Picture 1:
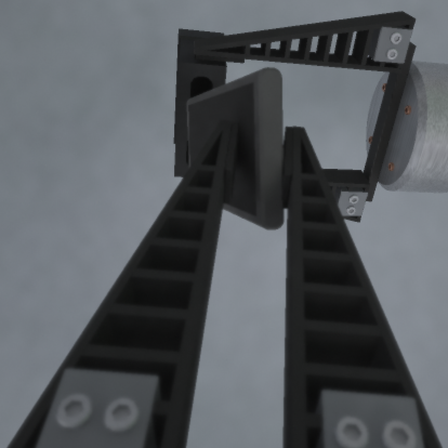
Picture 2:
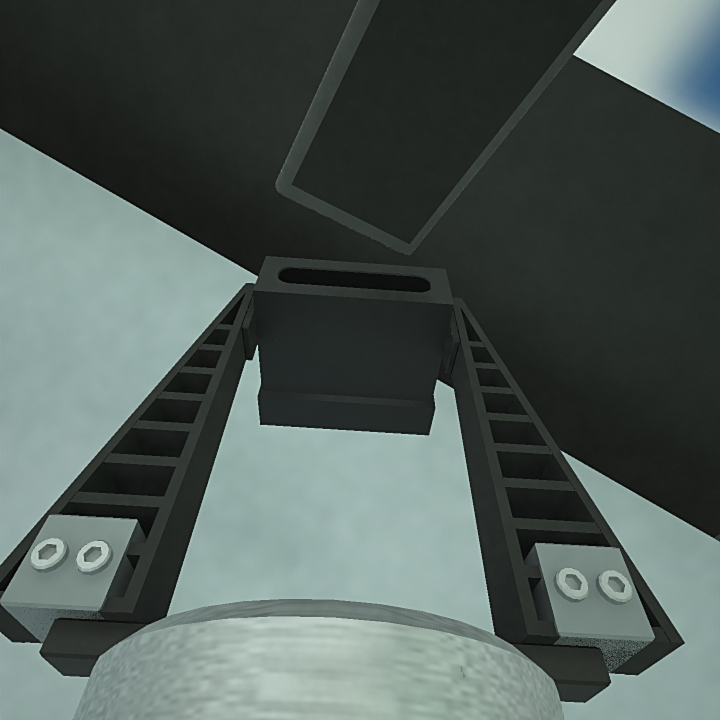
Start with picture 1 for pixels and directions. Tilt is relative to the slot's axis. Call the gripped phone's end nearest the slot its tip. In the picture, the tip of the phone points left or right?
left
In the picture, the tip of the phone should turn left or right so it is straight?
right
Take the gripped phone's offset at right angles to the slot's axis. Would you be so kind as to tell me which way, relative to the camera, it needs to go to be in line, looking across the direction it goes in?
Toward the camera
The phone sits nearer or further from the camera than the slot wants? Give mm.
Further, 4 mm.
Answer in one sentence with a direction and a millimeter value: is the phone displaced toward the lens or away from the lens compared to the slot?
It is displaced 4 mm away from the lens.
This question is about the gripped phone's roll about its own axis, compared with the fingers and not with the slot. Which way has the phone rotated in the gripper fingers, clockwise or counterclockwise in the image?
Counterclockwise
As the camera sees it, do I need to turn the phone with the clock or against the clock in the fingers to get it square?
with
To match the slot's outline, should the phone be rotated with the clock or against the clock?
with
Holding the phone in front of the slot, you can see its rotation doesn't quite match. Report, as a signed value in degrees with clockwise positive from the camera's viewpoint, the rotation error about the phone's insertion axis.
-3 degrees
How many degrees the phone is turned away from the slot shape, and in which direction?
3° counterclockwise
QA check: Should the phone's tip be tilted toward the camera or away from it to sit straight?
The tip should be tilted 25° toward the camera.
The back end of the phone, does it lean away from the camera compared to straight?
No
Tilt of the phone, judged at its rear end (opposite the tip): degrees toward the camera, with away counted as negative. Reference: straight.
25°
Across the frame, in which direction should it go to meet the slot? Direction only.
right
